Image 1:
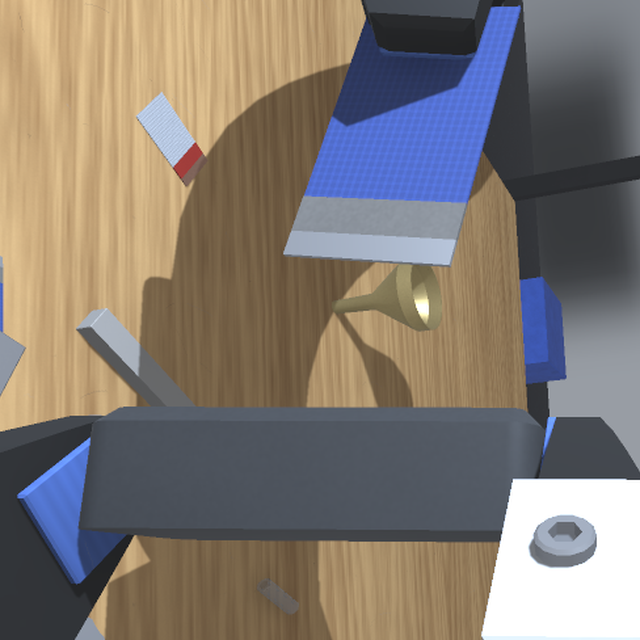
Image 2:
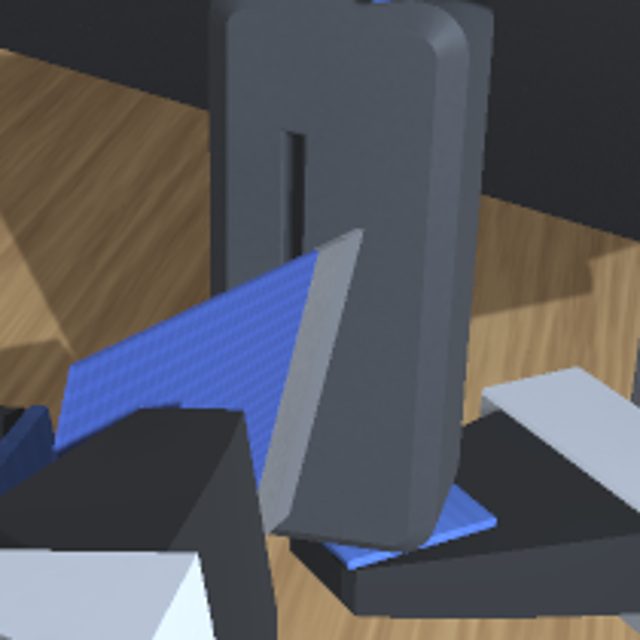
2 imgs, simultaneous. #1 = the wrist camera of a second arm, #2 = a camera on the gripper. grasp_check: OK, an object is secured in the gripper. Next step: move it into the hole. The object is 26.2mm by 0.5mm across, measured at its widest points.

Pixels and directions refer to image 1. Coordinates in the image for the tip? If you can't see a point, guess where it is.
[364, 260]
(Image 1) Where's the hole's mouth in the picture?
[370, 430]
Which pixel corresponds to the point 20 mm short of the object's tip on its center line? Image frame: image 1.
[400, 143]
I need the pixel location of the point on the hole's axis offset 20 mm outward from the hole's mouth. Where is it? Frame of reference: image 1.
[378, 303]
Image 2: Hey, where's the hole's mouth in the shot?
[291, 271]
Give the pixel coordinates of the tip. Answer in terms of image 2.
[322, 376]
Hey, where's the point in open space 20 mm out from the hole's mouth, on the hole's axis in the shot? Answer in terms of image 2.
[224, 357]
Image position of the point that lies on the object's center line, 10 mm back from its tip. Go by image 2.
[276, 408]
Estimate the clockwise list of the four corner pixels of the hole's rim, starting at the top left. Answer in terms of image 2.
[284, 133], [302, 136], [297, 398], [280, 395]
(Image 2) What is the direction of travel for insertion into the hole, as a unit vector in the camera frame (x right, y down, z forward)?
[0.05, -0.47, 0.88]
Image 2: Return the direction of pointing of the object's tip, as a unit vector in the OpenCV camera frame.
[0.11, -0.30, 0.95]
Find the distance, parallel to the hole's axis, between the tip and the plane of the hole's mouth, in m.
0.0224 m
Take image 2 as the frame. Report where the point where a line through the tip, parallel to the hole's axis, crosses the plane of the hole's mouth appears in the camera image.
[383, 277]
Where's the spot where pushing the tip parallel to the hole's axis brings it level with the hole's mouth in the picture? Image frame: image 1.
[353, 414]
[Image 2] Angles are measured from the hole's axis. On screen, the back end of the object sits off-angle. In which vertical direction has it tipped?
Up
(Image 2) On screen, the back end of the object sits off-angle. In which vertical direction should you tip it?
Down
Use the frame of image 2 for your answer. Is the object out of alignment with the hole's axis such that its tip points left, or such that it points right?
Right
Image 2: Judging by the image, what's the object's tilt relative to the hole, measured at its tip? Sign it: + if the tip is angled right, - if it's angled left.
4°
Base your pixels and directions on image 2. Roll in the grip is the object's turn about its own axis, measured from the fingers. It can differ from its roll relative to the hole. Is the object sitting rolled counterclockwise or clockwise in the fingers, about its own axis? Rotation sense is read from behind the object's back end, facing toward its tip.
Clockwise
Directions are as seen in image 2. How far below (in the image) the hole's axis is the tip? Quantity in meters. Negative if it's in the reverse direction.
0.0005
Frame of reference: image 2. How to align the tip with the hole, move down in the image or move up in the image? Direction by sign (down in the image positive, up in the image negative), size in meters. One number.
-0.0005
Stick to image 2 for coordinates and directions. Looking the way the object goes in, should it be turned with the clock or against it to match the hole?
Against it
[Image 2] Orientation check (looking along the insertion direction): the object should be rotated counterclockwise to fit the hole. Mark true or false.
True
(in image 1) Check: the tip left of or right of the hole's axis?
Left
